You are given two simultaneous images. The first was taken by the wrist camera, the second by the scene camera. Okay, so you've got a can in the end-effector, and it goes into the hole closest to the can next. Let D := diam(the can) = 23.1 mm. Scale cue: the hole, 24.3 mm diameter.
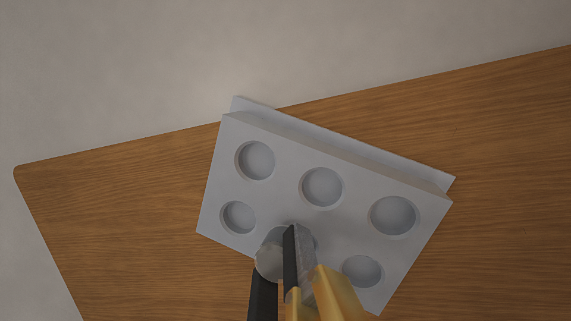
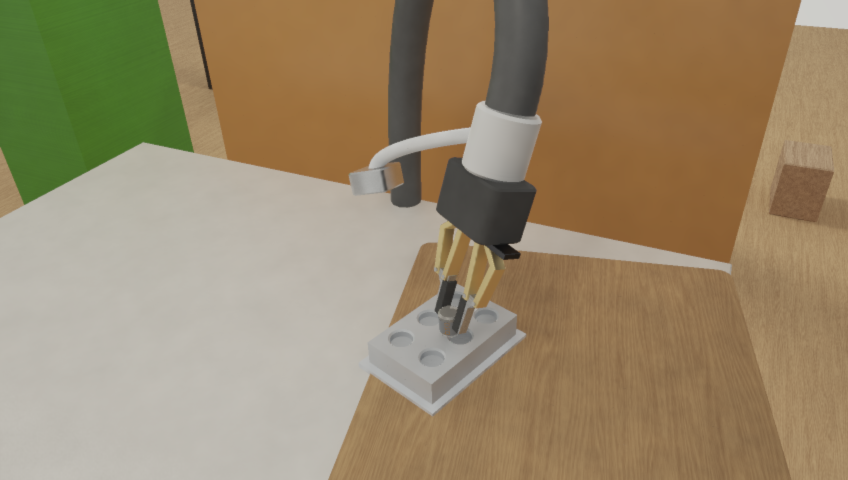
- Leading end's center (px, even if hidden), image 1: (285, 240)
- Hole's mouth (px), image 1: (297, 245)
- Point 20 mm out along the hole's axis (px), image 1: (291, 266)
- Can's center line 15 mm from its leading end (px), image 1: (279, 254)
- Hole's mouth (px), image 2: (460, 335)
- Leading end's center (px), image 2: (450, 331)
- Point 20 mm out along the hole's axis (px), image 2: (460, 320)
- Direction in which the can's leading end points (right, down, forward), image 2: [0.07, 0.84, 0.53]
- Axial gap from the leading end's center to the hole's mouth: 8 mm
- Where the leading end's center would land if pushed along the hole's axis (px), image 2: (450, 337)
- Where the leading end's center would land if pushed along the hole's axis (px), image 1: (288, 233)

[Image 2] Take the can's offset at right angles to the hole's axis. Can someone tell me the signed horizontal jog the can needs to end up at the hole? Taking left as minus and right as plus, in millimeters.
+10 mm

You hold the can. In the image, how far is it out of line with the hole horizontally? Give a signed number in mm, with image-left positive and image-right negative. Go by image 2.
+10 mm

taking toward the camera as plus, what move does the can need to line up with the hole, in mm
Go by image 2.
-3 mm

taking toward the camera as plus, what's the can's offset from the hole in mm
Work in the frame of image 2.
+3 mm

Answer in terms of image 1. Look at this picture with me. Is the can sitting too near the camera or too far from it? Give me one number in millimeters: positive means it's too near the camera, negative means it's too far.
+6 mm

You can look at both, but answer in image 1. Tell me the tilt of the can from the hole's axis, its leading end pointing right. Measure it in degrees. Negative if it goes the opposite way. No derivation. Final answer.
1
